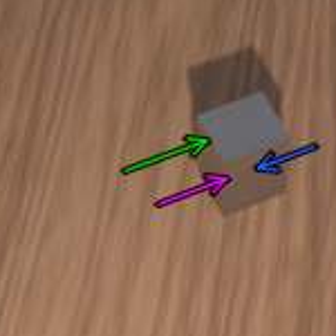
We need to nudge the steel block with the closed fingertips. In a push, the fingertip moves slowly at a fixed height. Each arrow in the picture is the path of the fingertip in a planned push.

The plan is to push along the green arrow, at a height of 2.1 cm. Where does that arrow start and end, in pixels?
From [124, 171] to [206, 140]

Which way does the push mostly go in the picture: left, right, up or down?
right

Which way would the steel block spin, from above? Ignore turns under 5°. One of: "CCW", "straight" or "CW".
CW
